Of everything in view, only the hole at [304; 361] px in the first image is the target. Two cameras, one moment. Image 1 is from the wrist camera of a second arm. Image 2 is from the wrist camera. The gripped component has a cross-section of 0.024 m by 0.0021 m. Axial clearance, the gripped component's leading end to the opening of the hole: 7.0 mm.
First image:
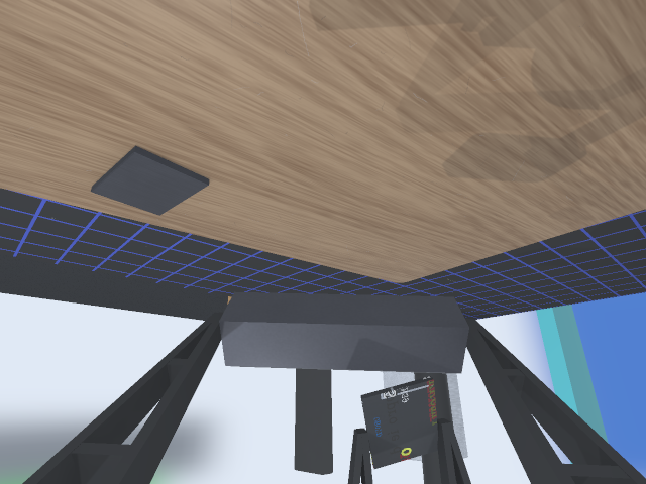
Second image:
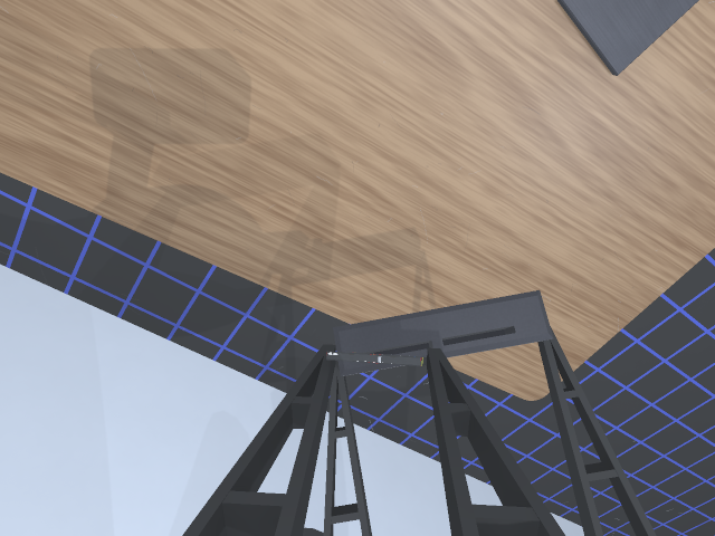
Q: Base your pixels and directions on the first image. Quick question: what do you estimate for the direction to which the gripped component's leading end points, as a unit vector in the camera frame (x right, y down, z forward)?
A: [-0.17, -0.91, -0.37]
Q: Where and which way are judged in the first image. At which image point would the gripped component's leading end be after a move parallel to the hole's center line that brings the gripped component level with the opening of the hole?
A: (398, 370)
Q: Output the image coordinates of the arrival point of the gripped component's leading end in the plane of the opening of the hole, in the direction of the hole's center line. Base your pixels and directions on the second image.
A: (392, 358)
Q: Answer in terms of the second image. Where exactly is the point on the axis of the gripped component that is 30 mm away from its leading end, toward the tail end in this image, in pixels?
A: (373, 358)
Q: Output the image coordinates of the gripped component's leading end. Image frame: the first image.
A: (397, 387)
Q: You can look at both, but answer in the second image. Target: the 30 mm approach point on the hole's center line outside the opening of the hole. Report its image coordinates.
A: (501, 326)
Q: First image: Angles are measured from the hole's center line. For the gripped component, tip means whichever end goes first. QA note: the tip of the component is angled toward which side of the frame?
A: Left
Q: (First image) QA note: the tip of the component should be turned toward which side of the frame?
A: Right
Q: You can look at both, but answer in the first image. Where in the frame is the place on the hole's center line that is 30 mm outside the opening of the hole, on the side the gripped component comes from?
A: (306, 429)
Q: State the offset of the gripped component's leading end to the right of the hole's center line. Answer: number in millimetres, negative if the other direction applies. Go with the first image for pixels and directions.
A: +29.9
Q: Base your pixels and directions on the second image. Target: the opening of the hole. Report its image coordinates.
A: (478, 335)
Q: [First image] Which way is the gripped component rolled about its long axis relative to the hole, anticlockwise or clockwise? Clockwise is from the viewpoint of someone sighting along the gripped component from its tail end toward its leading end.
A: clockwise
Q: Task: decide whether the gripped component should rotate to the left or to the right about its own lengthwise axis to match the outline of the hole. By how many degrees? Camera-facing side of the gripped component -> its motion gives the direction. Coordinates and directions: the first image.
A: left, 14°
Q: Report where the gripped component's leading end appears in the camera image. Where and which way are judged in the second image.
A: (392, 358)
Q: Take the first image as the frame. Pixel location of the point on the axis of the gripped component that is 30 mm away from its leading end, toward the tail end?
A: (405, 453)
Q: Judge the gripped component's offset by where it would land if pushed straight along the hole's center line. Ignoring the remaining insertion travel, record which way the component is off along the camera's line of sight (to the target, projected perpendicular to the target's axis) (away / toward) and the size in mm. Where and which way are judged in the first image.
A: Toward, 1.6 mm
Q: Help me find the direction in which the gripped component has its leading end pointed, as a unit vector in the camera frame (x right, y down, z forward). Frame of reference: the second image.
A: [0.23, 0.20, 0.95]
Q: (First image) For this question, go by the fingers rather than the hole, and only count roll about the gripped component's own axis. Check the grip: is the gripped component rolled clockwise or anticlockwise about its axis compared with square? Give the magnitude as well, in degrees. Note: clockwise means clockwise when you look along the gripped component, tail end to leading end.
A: clockwise, 2°
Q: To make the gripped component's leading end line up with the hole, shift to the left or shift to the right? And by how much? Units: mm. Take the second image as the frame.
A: right, 29.0 mm
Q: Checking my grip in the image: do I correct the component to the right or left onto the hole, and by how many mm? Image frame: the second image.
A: Right, 29.0 mm
